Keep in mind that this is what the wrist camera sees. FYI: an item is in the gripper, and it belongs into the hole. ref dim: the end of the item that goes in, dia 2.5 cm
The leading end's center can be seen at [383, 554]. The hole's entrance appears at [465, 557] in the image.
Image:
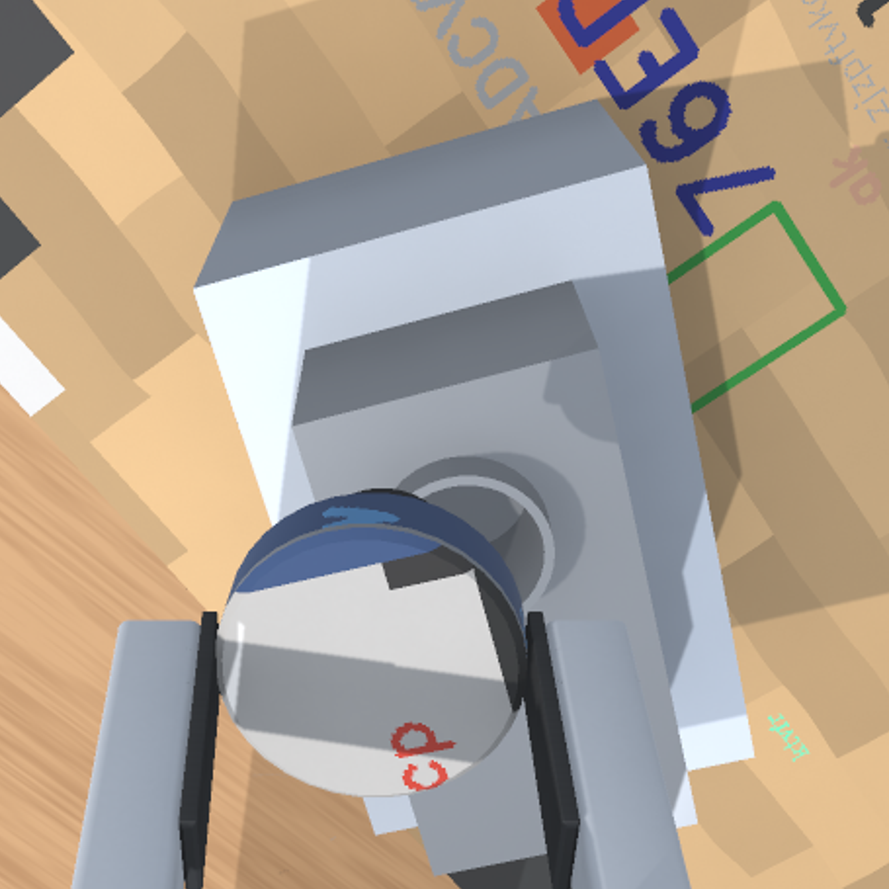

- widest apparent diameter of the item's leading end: 145 px
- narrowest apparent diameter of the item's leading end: 129 px
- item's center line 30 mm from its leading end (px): [369, 673]
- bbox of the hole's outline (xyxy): [387, 486, 544, 625]
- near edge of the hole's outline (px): [463, 485]
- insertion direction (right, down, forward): [0.04, -0.46, 0.89]
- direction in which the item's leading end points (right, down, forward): [0.08, -0.46, 0.88]
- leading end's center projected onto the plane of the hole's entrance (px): [385, 433]
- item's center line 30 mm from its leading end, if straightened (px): [381, 673]
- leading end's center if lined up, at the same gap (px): [478, 696]

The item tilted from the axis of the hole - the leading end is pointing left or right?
right

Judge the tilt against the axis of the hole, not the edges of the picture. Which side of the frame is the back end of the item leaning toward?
Left

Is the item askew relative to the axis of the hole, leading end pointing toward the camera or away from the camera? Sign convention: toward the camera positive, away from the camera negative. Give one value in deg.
-0.2

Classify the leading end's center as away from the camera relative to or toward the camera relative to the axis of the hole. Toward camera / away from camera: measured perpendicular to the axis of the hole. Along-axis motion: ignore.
toward

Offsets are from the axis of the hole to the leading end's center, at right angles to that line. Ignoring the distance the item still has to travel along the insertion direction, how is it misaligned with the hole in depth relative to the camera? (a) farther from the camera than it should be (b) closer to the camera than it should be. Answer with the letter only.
b
